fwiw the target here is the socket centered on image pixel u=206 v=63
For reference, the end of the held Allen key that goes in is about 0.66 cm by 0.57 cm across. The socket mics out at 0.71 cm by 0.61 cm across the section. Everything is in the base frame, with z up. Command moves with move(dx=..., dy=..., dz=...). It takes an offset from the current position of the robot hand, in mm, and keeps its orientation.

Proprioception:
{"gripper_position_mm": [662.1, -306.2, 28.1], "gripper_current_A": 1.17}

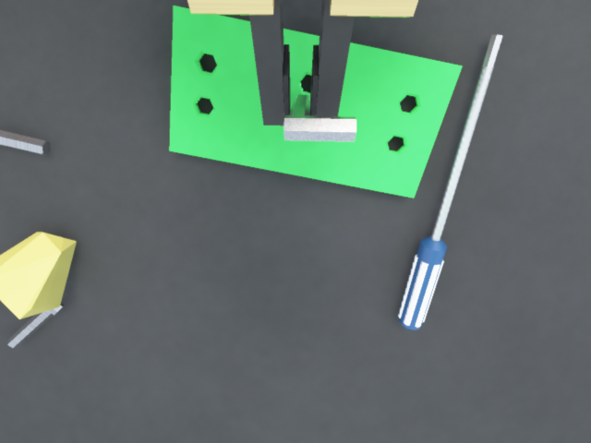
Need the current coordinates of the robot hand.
[662.1, -306.2, 28.1]
